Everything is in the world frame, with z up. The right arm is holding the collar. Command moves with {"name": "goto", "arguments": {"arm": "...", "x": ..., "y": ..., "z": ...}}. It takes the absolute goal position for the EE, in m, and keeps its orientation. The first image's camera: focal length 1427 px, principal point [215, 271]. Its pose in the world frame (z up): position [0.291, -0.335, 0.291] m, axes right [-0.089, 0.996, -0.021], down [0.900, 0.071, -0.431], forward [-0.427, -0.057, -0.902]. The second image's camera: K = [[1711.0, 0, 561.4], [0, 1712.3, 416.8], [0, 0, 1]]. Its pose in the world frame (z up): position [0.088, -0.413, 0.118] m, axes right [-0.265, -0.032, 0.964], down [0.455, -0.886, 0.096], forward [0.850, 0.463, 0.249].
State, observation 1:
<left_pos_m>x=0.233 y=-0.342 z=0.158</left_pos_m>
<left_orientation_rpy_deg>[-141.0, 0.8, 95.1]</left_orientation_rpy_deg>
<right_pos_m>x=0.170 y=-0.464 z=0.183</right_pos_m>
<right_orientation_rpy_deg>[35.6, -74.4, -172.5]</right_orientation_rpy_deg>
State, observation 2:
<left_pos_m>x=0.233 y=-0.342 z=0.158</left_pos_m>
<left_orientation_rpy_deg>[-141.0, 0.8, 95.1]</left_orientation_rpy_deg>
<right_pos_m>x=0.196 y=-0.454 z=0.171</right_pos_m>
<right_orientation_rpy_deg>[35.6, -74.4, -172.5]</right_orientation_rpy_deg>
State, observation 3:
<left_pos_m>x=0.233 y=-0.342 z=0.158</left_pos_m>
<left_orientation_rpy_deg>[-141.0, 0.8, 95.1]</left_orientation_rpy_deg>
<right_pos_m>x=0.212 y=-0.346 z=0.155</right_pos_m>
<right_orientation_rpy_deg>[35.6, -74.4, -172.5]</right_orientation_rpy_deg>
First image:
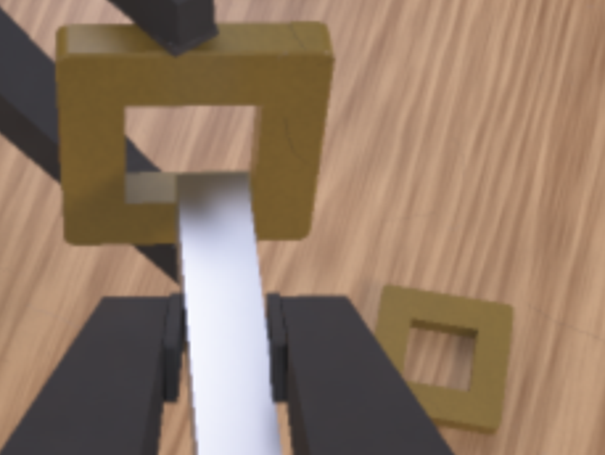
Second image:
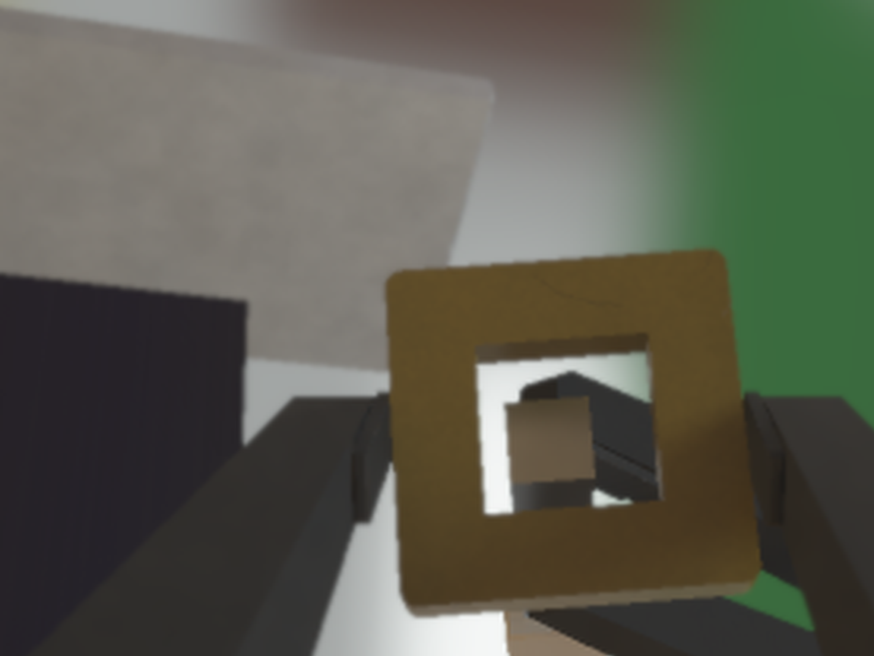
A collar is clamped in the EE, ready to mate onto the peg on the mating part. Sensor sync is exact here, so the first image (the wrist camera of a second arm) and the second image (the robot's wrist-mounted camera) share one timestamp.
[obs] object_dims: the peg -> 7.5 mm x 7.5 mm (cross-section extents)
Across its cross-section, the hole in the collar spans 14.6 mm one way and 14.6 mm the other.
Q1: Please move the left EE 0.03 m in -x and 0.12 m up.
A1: {"name": "goto", "arguments": {"arm": "left", "x": 0.203, "y": -0.342, "z": 0.278}}
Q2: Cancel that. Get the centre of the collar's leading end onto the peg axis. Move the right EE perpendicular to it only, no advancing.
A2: {"name": "goto", "arguments": {"arm": "right", "x": 0.212, "y": -0.344, "z": 0.153}}
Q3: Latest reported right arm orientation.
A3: [35.6, -74.4, -172.5]
